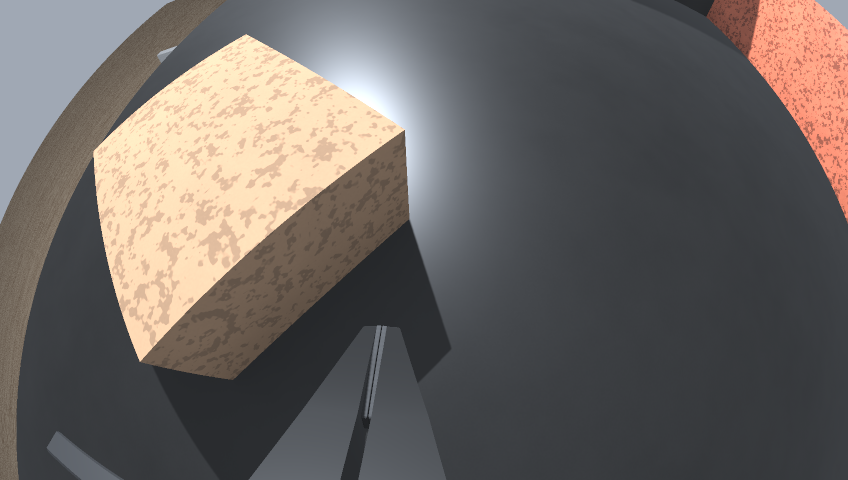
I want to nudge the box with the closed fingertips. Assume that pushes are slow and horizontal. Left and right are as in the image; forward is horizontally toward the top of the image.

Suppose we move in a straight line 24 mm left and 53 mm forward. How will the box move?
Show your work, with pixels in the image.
The push goes from [382, 332] to [321, 169].
In the image, it goes mostly up.
The center of mass is at [222, 177]. Projected to the push's height, it's at [218, 171].
The push's line passes right of the center of mass.
Pushing up, right of the center of mass, turns it counterclockwise.
Answer: It slides, and turns counterclockwise by about 15° (seen from above).

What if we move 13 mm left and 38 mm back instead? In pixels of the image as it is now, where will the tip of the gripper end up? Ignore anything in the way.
[329, 473]
